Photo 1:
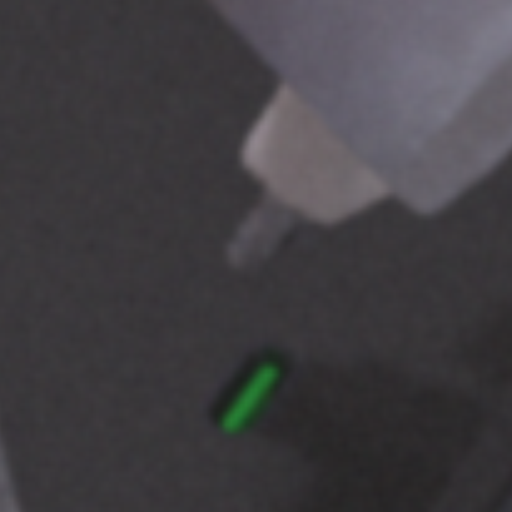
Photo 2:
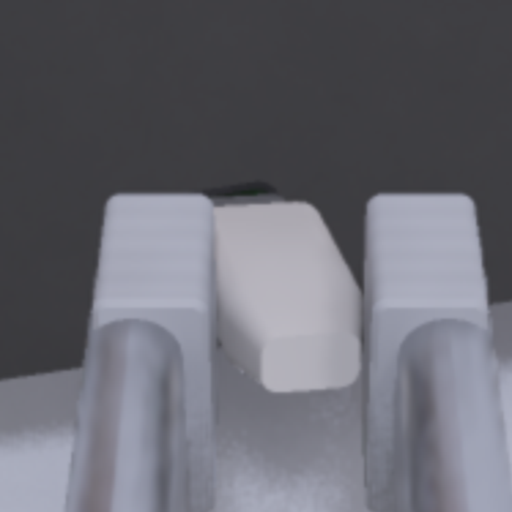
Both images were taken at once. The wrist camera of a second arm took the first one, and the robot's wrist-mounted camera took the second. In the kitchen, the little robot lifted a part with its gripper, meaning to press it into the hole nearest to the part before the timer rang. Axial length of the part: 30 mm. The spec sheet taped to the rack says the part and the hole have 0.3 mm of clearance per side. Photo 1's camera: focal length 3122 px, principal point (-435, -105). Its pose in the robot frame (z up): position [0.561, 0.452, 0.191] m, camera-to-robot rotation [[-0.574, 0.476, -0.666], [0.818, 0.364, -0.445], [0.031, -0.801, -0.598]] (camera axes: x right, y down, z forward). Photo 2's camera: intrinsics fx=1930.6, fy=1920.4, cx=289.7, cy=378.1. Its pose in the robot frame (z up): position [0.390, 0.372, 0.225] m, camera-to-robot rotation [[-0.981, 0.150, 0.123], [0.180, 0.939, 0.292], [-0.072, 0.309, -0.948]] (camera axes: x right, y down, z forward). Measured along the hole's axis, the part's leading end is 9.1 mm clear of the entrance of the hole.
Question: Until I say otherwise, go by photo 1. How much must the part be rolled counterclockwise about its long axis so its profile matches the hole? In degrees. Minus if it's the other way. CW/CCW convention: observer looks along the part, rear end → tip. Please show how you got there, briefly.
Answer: Across its tip, its midline runs from (250, 241) to (279, 267)
Matched to the hole, that would run from (248, 242) to (281, 265)
So it's rolled about 11° clockwise
Answer: +11
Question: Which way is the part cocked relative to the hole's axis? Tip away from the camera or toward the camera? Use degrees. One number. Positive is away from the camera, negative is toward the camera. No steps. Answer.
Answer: -9
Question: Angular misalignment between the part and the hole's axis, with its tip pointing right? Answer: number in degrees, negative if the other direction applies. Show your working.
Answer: Tip at (264, 254)
10 mm back along its center line: (340, 138)
If it were straight, that would be at (291, 135)
The difference has a component of 48.7 px right
At about 16.64 px/mm, that's 48.7 / 16.64 = 2.9 mm
Its rear end leans asin(2.9 / 10) = 17° that way, so its tip points left
Answer: -17
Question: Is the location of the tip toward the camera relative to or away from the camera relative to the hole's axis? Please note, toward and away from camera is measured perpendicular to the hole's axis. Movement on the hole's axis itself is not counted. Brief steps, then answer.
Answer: Photo 1: tip at (264, 254), hole at (251, 389)
Photo 2: tip at (240, 207), hole at (228, 208)
Let g be the gap along the axis, d the offset away from photo 1's camera, and s the offset to the right in photo 1
s ≈ -1.1 mm
In photo 1 it looks 8.5 mm out along the axis: 0.72 g + 0.69 d = 8.5
In photo 2 it looks -0.5 mm out along the axis: 0.25 g - 0.75 d + 0.61 s = -0.5
Solving: g = 9.1 mm, d = 2.8 mm
Answer: away
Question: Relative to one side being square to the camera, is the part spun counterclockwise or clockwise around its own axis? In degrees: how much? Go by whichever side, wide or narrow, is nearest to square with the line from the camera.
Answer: clockwise, 16 degrees
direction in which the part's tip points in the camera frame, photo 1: [-0.36, 0.78, 0.51]
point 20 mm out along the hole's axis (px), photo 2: (204, 260)
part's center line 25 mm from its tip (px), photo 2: (297, 333)
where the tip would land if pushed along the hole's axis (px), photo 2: (249, 186)
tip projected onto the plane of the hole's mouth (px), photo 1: (242, 355)
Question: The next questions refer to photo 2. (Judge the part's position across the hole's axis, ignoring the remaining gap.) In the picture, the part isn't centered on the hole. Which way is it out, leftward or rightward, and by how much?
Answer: Rightward, 2.1 mm
